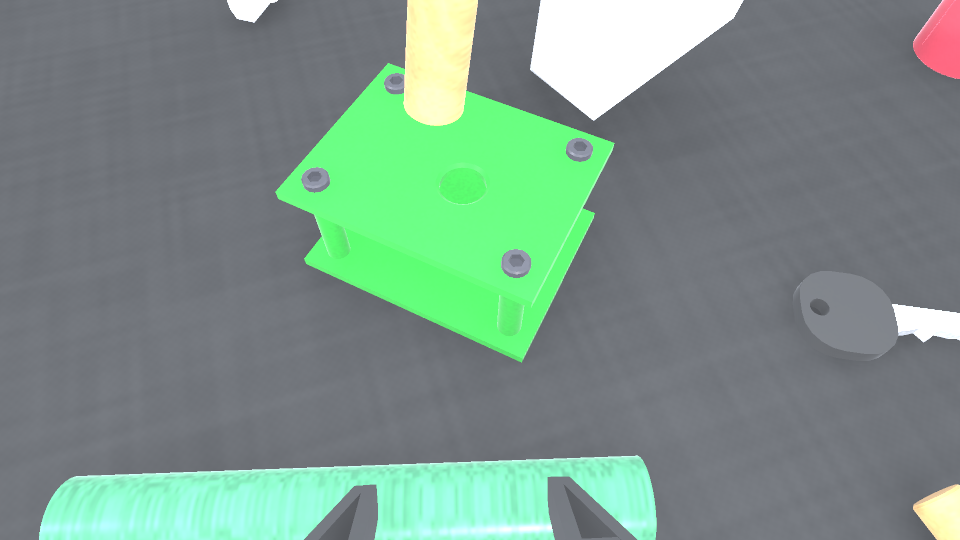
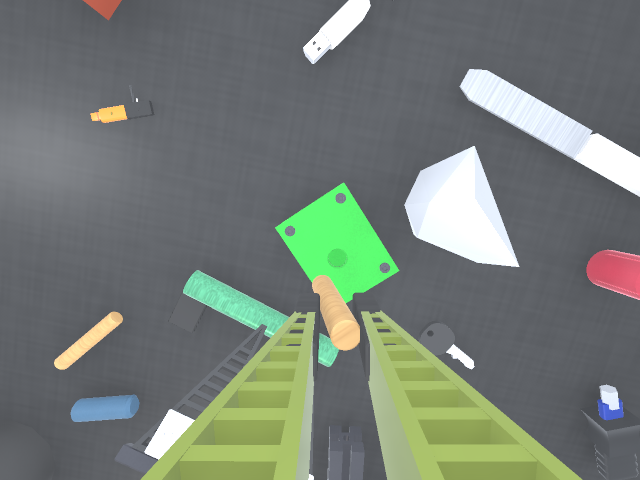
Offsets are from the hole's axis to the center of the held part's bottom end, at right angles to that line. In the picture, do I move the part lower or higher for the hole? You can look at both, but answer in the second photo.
Move it higher in the picture.
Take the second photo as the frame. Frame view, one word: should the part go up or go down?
up
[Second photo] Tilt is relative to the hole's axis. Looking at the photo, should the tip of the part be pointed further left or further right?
It should be pointed further right.
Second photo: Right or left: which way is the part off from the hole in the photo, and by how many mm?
Left, 7.5 mm
